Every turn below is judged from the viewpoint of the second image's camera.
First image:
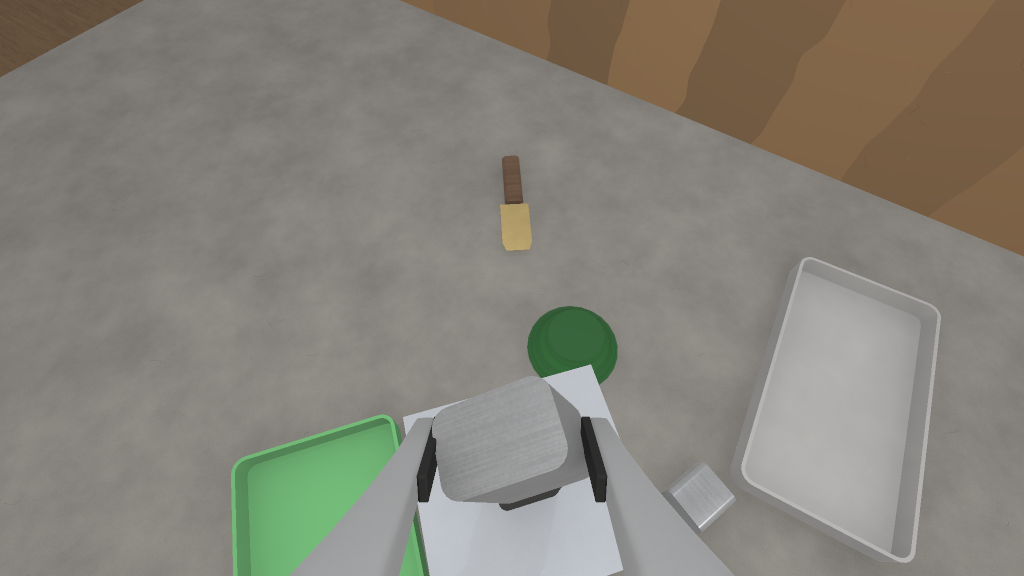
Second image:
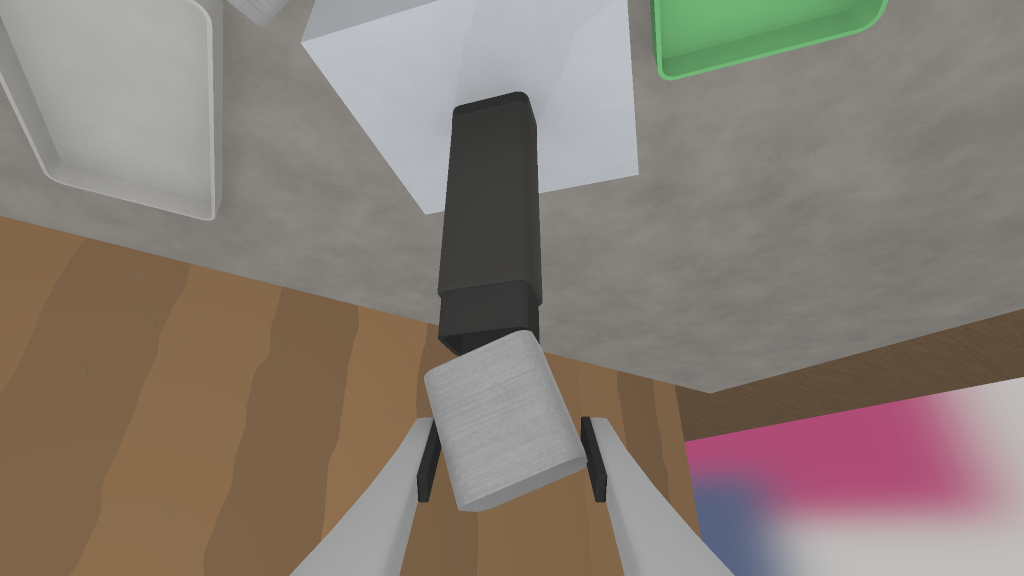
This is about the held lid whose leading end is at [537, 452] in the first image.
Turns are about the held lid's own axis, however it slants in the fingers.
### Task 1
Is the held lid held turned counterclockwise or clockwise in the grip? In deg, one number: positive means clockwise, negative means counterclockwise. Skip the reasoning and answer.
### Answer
-15
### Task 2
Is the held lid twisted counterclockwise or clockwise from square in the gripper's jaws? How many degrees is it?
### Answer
Counterclockwise, 15°
